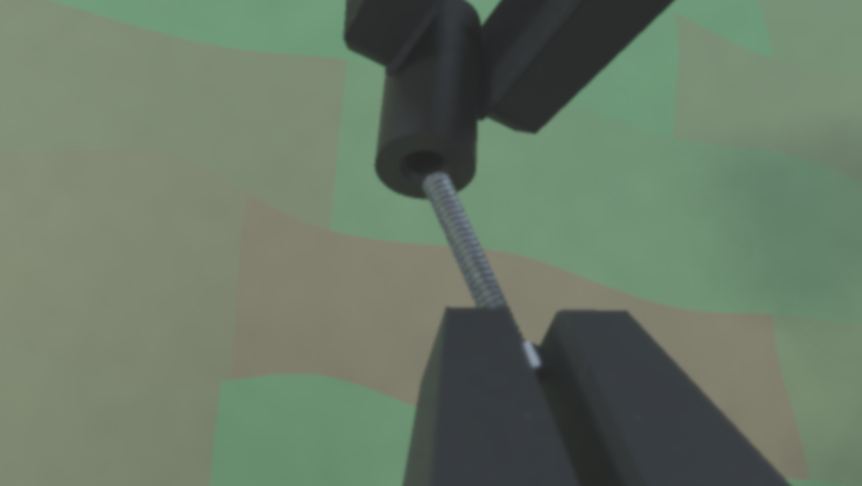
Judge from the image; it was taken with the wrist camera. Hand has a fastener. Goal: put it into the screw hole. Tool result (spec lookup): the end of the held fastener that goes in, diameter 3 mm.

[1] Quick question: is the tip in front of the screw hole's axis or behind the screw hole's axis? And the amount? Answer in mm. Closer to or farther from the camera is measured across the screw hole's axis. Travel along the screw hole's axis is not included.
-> behind, 1.4 mm
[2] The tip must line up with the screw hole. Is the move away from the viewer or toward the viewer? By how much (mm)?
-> toward, 1.4 mm
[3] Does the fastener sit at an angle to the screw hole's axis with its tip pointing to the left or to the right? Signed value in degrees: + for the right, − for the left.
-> -22
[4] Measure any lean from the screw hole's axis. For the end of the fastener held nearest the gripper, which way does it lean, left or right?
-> right
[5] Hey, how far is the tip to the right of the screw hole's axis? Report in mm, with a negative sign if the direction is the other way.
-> 1.2
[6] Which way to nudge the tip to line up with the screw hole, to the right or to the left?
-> left
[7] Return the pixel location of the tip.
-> [435, 180]
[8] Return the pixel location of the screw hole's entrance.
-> [424, 167]
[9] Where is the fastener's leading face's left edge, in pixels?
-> [422, 184]
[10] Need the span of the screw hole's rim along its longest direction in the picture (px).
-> 38 px
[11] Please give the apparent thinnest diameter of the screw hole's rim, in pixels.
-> 25 px
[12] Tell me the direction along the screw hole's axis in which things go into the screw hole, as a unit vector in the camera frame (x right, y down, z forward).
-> [0.17, -0.82, 0.55]
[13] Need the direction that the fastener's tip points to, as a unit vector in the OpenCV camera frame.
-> [-0.22, -0.81, 0.55]
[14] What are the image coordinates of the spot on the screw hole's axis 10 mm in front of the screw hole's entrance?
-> [419, 242]
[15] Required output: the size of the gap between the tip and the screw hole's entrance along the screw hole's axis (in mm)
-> 0.6 mm
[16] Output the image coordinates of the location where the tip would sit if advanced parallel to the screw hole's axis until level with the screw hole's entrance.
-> [435, 176]
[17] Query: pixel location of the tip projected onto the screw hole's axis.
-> [424, 171]
